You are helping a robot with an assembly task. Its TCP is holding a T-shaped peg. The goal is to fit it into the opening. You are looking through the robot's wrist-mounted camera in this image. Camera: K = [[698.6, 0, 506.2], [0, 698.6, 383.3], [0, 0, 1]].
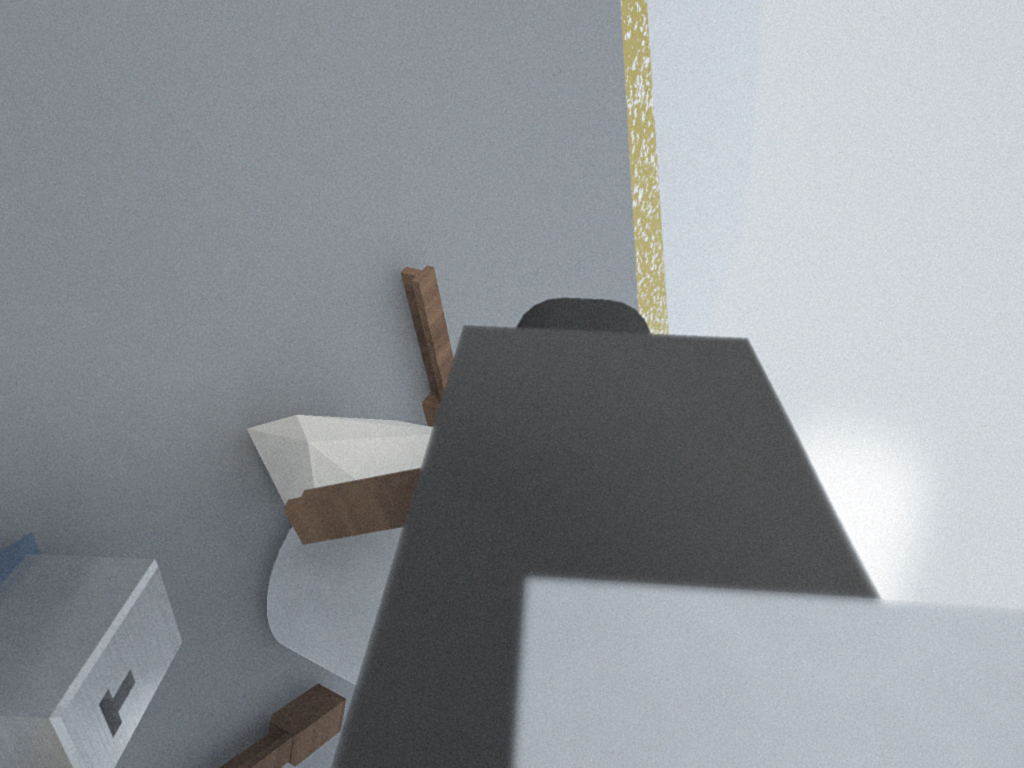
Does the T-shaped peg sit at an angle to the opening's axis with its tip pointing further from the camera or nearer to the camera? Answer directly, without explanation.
Further
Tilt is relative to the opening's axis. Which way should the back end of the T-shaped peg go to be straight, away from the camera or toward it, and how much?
Away from the camera, 13.0 degrees.
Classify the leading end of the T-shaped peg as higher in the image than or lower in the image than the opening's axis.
Higher
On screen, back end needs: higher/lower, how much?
Lower, 9.9°
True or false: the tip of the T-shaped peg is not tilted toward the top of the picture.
True
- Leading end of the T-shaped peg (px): [300, 511]
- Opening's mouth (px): [120, 697]
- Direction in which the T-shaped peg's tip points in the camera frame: [-0.96, 0.20, 0.18]
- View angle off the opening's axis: 62.7 degrees
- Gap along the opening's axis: 23.1 mm
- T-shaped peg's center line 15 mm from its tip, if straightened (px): [395, 514]
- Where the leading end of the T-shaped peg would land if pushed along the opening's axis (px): [155, 506]
